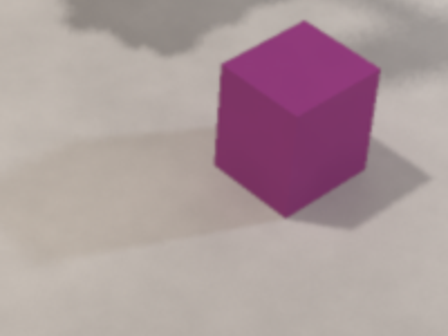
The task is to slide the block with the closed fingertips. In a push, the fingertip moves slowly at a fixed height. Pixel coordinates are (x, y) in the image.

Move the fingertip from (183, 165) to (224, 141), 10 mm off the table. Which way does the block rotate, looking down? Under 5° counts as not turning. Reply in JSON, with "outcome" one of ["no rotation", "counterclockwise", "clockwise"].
{"outcome": "clockwise"}

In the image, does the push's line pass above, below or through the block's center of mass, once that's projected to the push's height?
Above it
